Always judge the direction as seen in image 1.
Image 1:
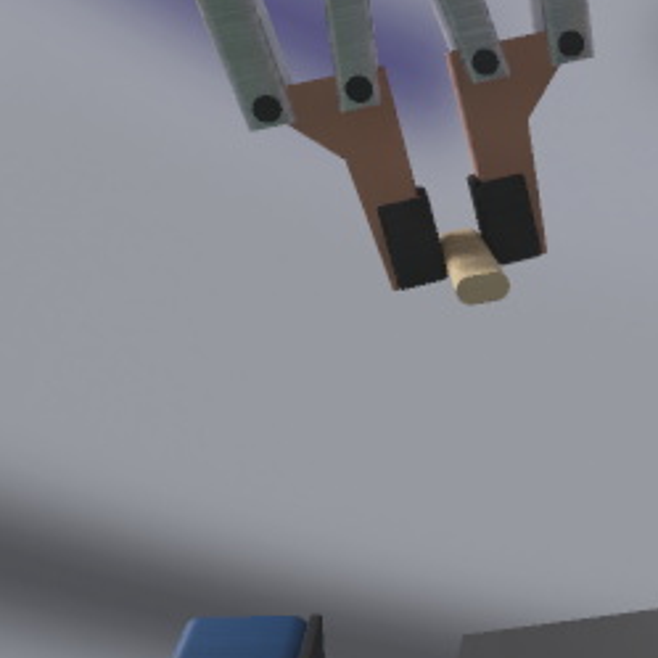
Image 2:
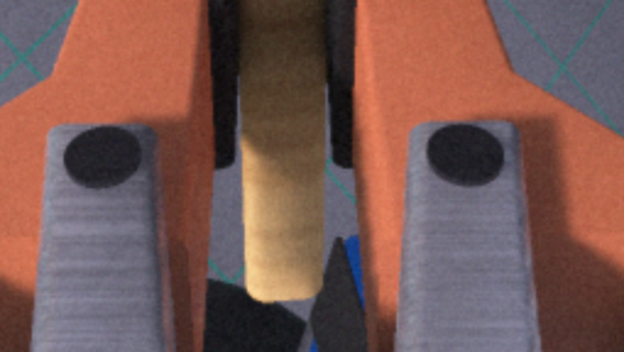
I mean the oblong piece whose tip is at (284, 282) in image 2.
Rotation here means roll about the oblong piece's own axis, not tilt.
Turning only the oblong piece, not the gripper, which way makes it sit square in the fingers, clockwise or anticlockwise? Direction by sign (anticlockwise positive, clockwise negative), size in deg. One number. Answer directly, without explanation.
+5

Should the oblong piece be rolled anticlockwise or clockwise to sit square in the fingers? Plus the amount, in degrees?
5° anticlockwise
